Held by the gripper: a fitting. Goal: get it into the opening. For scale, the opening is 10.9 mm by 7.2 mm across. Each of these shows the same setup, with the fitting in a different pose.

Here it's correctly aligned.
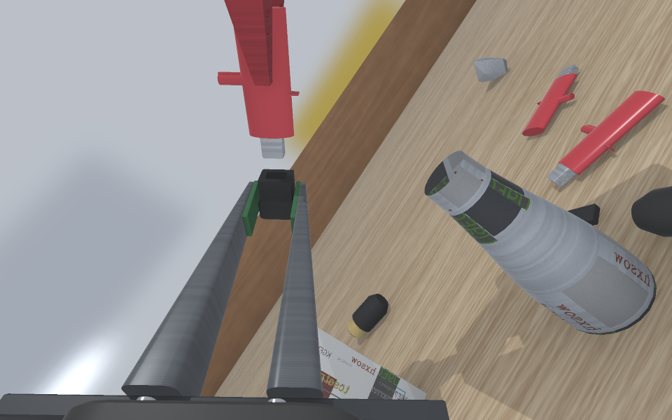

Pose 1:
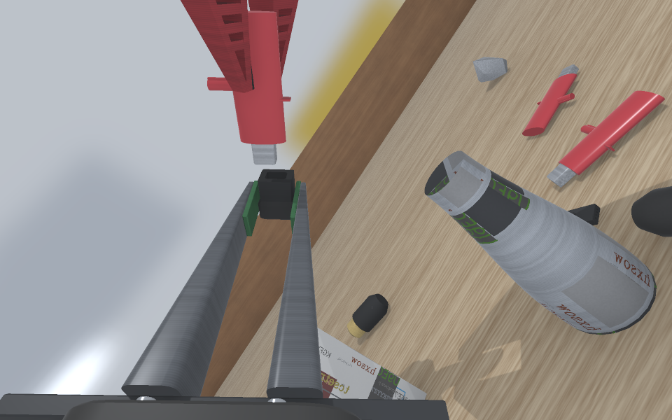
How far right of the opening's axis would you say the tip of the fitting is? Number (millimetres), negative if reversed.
-4.3
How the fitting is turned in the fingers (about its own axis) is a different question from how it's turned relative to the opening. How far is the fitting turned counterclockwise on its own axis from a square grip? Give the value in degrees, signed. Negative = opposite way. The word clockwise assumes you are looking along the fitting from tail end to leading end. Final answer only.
29
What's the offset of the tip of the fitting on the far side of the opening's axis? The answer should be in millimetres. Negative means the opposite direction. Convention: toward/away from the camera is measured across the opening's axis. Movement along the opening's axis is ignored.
-3.4
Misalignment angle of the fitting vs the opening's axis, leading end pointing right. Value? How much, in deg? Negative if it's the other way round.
0

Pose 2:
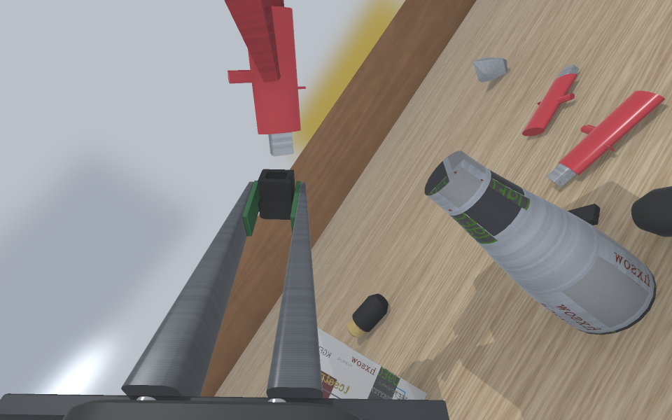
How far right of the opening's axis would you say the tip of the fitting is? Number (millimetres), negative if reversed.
4.0
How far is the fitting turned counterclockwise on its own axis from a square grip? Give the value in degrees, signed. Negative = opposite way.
27
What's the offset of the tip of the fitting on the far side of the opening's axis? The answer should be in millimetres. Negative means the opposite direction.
0.3
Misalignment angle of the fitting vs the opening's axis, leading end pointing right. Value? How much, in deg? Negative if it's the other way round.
0

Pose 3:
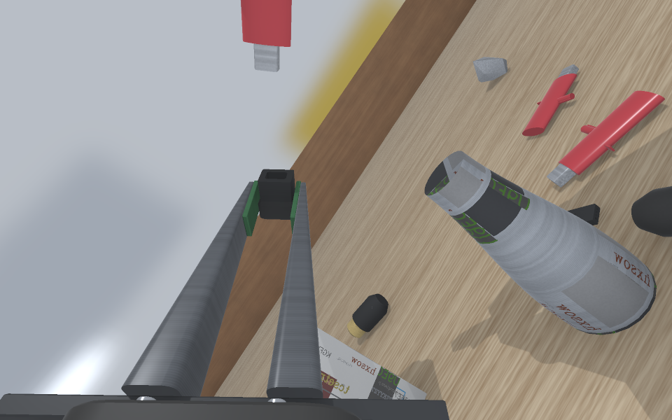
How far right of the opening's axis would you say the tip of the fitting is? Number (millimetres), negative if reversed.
1.1
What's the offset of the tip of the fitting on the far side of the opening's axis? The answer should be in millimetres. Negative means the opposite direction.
13.0
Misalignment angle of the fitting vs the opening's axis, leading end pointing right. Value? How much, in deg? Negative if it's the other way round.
-5

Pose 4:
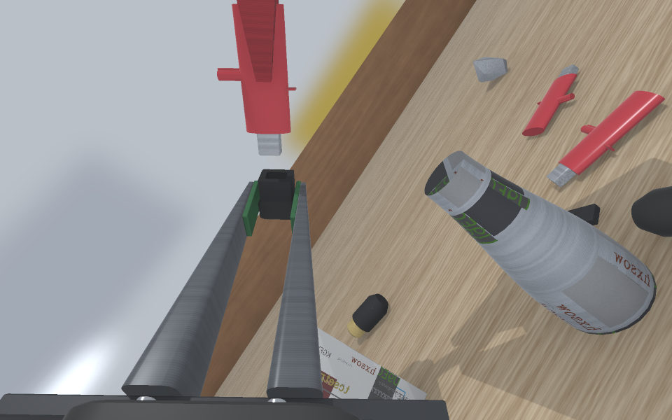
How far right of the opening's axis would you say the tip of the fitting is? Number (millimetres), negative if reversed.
-1.6
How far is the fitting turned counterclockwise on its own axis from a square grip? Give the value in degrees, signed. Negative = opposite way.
-8
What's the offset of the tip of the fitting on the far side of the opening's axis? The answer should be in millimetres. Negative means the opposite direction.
0.4
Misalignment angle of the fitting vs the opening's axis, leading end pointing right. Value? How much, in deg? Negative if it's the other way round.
-1

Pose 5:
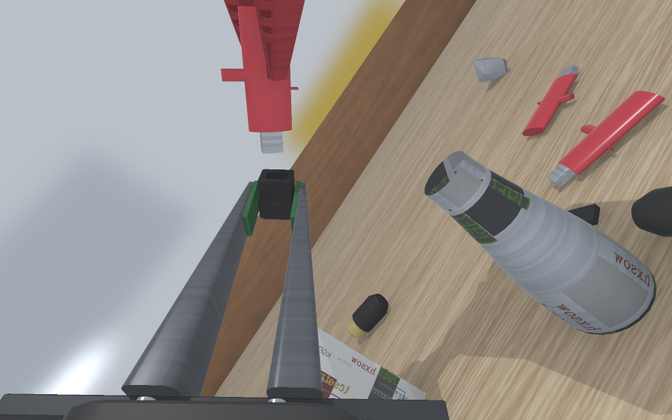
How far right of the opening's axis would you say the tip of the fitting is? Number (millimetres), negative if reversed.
-0.8
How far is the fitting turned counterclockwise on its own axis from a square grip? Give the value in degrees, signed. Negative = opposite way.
-21
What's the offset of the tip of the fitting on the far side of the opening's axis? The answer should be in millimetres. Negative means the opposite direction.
6.5
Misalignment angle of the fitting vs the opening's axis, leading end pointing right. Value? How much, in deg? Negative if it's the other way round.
-3

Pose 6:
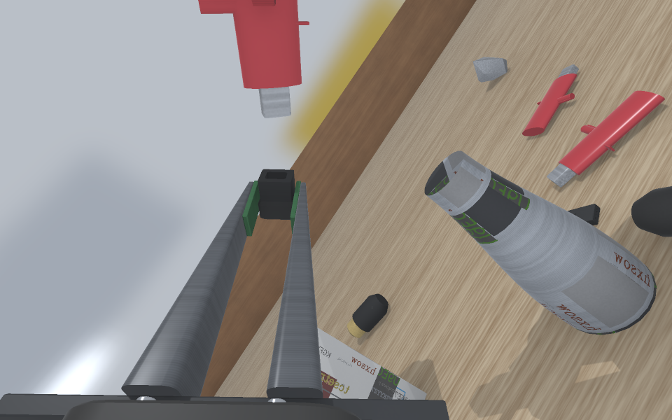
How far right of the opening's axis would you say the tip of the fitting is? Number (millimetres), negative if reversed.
2.8
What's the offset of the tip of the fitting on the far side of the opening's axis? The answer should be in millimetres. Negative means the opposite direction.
-25.5
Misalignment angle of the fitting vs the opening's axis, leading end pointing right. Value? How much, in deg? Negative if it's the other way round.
0

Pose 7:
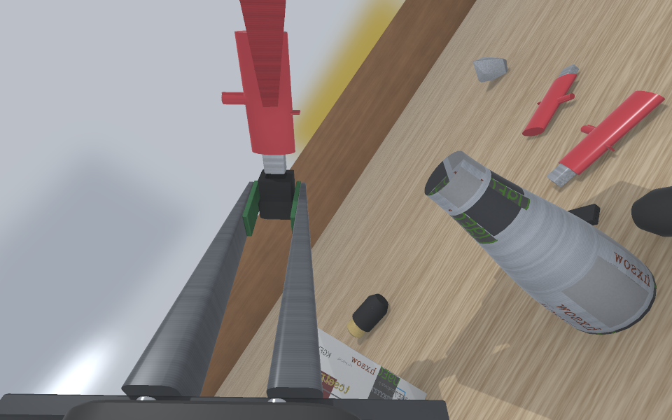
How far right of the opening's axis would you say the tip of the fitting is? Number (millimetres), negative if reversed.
0.0
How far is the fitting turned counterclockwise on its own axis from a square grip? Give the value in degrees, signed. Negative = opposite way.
-13
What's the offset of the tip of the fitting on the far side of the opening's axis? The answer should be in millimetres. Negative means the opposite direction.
0.0
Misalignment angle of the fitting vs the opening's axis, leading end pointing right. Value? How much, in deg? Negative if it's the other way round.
0
